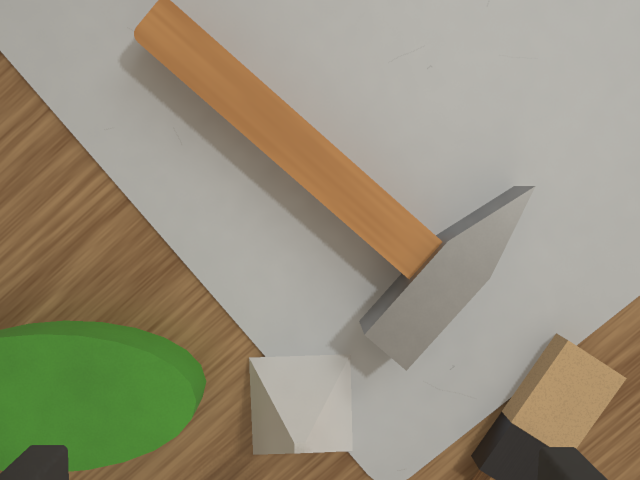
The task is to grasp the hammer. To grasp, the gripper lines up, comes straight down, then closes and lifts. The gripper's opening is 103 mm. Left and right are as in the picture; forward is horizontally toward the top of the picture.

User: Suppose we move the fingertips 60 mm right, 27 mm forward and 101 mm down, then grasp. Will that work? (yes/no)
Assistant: no

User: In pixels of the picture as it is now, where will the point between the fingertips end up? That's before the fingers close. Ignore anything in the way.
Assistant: (455, 276)

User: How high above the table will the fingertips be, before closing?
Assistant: 32 mm
